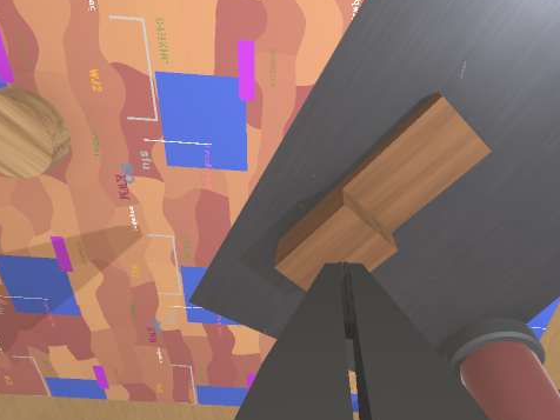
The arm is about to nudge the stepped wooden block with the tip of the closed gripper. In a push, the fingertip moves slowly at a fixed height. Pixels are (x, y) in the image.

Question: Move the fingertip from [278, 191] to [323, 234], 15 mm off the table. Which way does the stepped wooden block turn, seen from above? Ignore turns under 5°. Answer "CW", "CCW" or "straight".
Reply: CCW
